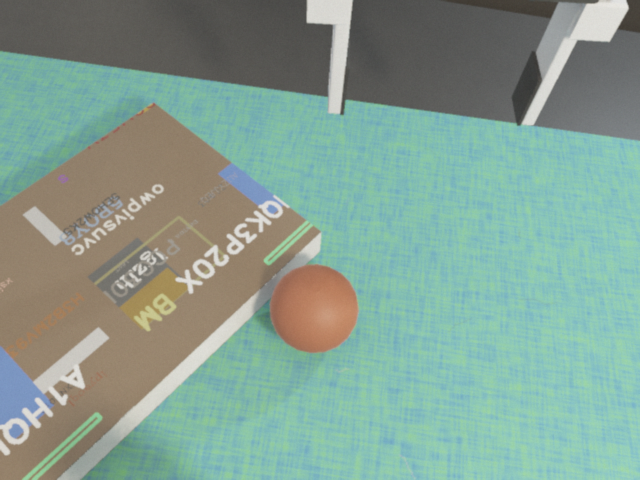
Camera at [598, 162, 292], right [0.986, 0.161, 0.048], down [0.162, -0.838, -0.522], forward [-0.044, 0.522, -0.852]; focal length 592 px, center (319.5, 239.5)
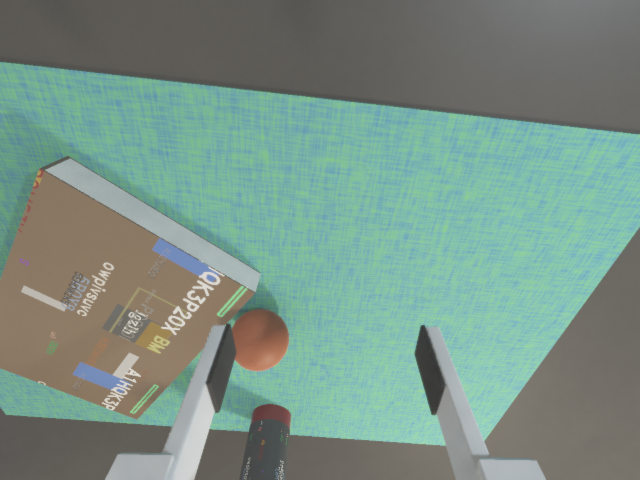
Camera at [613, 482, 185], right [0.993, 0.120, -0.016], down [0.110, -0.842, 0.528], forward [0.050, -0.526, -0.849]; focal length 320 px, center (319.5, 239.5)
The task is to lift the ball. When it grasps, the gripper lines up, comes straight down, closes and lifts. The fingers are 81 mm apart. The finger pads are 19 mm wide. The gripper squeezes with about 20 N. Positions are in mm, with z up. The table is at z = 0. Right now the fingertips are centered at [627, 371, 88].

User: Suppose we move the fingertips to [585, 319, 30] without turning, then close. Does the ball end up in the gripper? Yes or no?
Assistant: No

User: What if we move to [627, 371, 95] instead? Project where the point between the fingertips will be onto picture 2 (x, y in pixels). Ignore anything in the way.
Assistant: [325, 351]

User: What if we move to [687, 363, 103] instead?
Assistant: [463, 391]

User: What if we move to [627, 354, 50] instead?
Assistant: [321, 305]

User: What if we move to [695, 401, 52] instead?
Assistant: [468, 252]

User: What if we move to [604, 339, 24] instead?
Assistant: [284, 291]

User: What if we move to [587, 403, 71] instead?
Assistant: [243, 247]

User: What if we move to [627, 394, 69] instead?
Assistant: [331, 269]

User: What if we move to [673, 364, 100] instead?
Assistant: [429, 381]
